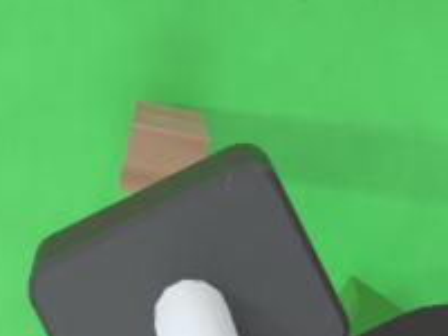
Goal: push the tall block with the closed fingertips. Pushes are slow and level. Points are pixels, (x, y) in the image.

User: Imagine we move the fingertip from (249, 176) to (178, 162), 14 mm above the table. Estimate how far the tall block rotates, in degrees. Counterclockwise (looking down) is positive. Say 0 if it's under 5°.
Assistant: -45
